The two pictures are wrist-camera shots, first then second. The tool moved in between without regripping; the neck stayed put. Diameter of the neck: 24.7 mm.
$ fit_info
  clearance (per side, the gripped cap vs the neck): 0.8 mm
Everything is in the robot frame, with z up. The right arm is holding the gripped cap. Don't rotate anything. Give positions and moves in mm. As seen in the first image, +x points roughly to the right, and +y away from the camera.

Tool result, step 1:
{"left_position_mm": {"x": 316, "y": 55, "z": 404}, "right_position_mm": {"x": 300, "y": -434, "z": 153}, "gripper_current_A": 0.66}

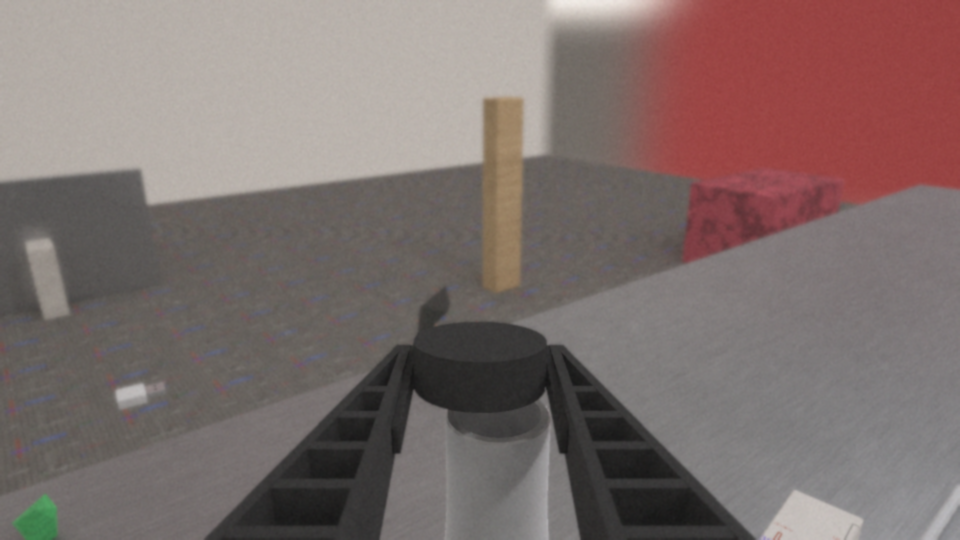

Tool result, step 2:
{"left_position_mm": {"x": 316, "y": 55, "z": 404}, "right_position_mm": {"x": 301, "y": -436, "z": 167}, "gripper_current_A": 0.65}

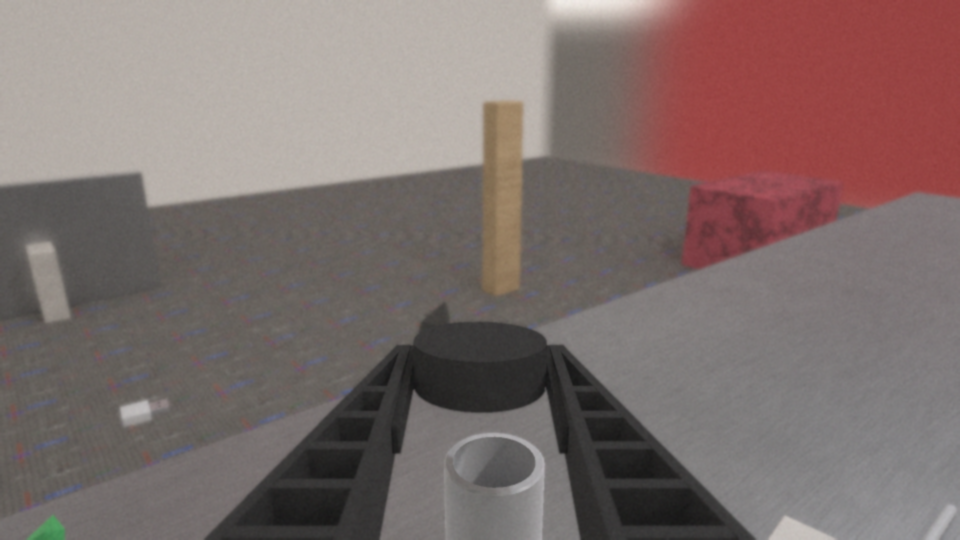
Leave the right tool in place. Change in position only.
{"x": 0, "y": 0, "z": 0}

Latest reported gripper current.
0.65 A
